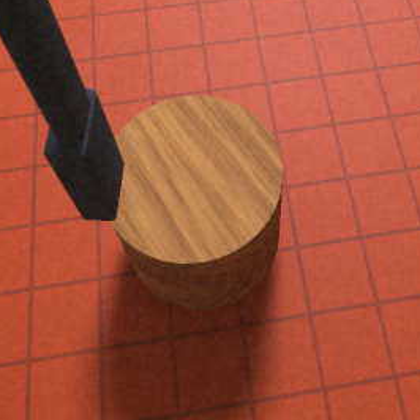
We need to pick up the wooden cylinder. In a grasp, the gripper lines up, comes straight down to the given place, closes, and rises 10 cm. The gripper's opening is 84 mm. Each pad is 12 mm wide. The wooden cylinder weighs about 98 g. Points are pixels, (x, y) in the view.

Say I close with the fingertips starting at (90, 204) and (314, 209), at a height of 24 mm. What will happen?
It's held firmly, and lifts cleanly.
